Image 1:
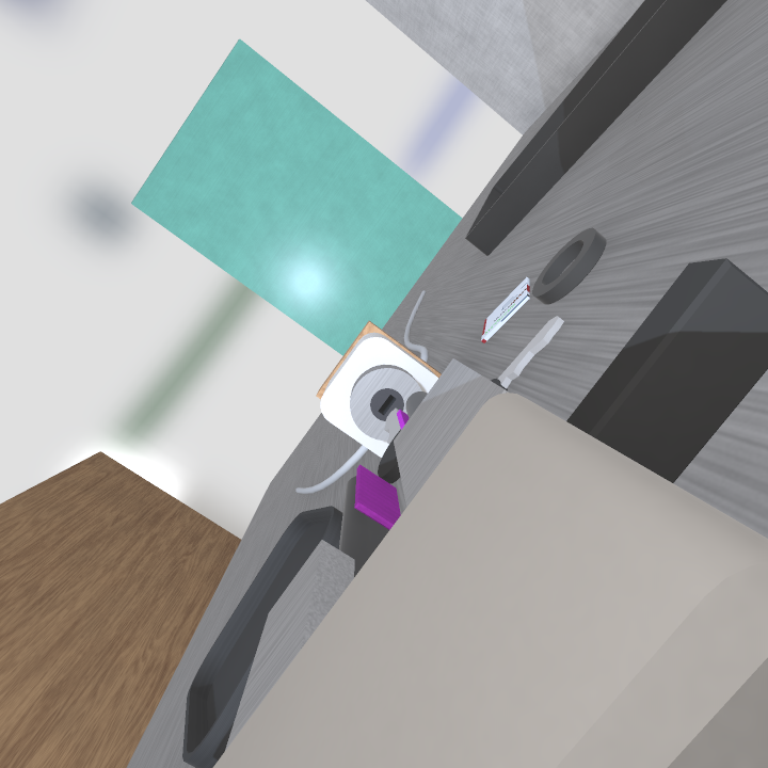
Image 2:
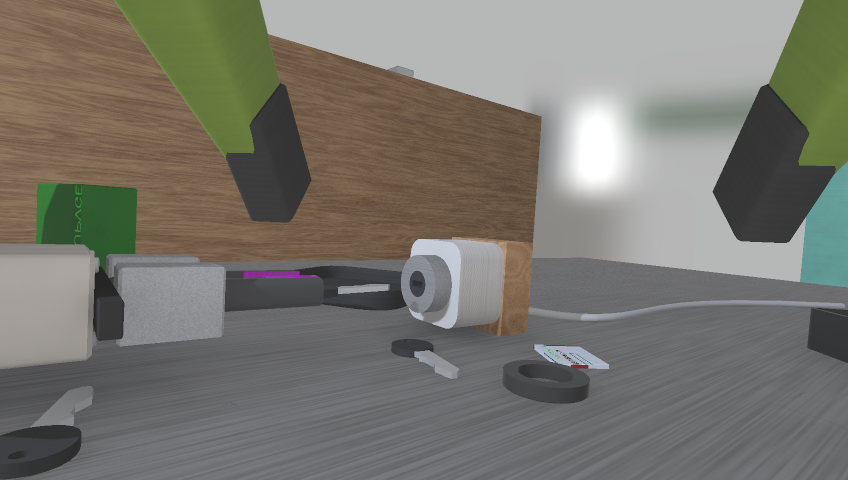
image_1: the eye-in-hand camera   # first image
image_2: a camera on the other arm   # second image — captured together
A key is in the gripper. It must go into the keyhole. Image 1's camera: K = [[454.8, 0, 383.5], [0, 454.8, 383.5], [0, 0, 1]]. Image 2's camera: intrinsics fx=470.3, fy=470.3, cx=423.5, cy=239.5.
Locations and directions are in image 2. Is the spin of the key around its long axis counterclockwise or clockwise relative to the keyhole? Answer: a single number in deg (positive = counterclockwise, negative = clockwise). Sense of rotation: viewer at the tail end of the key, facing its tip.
1

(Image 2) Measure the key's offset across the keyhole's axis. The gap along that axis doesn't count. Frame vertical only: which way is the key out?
Toward the bottom

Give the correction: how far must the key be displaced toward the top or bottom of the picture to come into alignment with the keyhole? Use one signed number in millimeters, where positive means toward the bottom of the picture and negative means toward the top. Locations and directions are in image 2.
-1 mm

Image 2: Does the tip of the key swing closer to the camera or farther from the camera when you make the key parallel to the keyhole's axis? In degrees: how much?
0 degrees
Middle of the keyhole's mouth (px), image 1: (387, 405)
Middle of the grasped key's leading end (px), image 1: (391, 416)
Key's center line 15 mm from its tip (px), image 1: (394, 427)
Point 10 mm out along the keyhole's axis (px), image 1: (388, 410)
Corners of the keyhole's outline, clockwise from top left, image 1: (390, 394), (396, 398), (384, 415), (377, 411)
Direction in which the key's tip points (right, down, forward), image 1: [-0.06, -0.18, 0.98]
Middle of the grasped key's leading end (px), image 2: (388, 286)
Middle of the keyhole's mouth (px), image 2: (417, 283)
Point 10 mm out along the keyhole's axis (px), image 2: (402, 284)
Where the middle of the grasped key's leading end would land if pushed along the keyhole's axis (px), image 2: (417, 285)
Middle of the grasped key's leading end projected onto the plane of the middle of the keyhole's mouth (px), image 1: (388, 406)

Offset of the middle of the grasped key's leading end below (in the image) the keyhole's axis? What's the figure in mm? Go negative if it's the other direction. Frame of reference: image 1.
0

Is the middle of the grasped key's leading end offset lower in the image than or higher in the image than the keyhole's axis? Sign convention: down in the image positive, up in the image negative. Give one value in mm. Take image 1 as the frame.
0

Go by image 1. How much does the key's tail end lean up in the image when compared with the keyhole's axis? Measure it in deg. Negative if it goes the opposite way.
0
